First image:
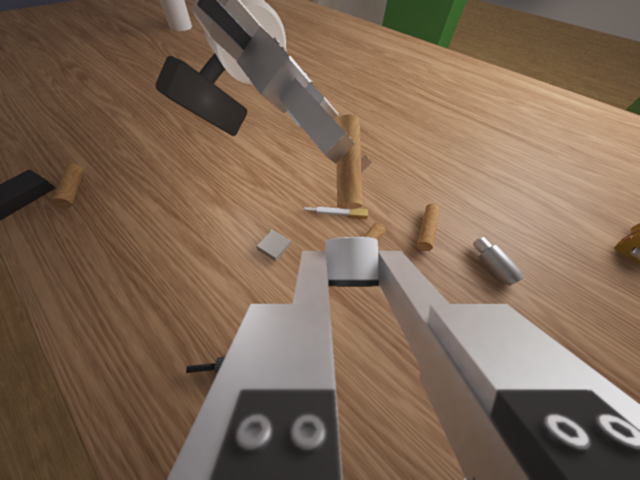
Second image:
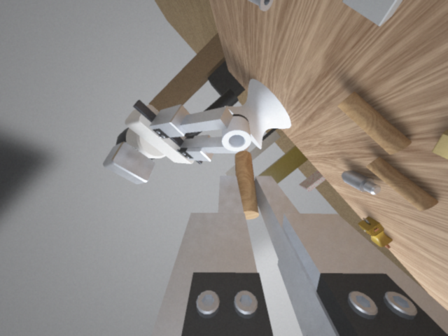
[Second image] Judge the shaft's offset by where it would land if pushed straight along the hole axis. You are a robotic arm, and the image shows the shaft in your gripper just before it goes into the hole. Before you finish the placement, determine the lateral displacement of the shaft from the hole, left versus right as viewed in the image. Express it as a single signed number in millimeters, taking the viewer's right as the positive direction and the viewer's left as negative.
+4.8 mm
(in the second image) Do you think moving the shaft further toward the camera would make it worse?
Yes
